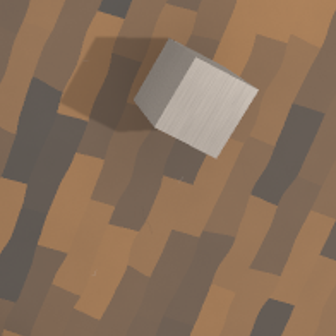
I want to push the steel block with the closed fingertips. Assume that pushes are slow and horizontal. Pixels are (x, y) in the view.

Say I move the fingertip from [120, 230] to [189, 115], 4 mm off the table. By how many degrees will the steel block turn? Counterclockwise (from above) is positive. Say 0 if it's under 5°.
24
